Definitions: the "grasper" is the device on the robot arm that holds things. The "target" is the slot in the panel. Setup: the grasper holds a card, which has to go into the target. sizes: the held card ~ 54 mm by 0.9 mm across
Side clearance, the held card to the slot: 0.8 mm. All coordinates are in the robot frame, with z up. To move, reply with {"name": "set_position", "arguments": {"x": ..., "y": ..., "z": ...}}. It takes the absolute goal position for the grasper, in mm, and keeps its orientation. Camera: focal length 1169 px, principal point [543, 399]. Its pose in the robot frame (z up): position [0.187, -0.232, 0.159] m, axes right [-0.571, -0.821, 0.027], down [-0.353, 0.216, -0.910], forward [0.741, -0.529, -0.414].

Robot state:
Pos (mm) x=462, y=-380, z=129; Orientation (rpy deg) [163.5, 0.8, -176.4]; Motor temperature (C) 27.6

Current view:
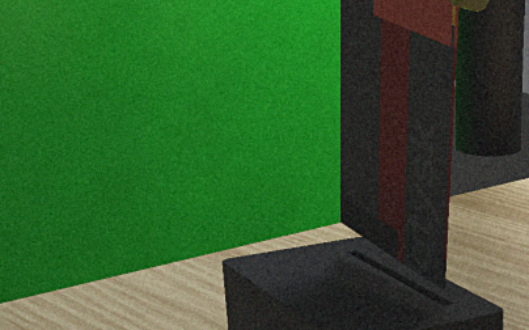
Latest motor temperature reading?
27.6 C
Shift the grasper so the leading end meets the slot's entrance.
{"name": "set_position", "arguments": {"x": 462, "y": -382, "z": 122}}
